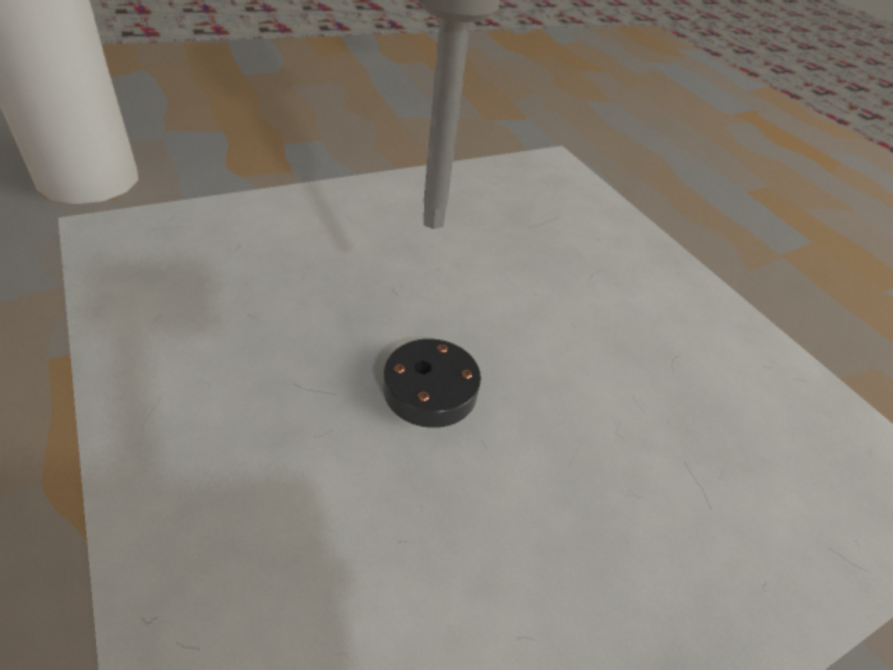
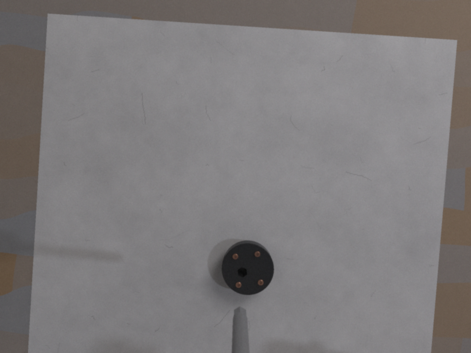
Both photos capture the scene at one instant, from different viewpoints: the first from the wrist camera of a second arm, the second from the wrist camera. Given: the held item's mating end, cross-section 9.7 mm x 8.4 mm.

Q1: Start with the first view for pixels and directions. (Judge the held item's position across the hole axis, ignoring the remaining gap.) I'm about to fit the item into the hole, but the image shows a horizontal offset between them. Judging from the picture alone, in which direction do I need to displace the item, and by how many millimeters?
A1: Right, 3 mm.
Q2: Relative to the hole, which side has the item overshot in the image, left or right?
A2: Left
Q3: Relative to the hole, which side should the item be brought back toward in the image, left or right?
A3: Right
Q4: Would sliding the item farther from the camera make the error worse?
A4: Yes
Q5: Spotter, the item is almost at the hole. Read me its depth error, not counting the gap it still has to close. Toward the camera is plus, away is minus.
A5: -1 mm
